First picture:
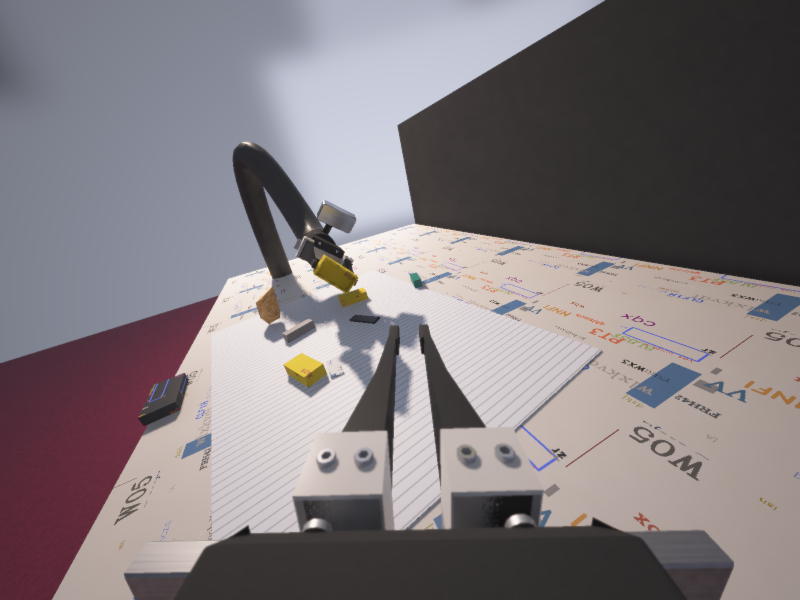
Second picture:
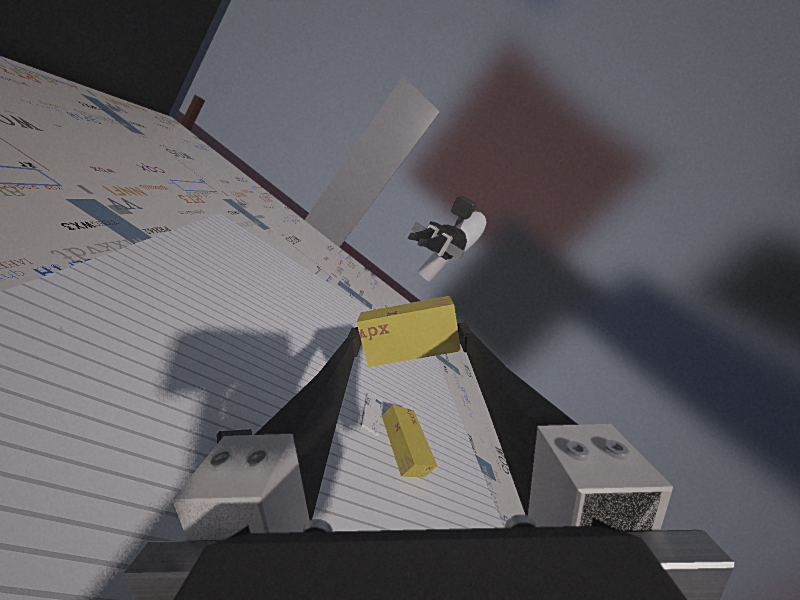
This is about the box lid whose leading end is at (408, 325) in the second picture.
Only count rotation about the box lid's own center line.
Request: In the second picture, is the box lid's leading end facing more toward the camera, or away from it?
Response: Away

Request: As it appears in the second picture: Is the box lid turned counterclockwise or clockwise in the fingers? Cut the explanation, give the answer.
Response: Counterclockwise
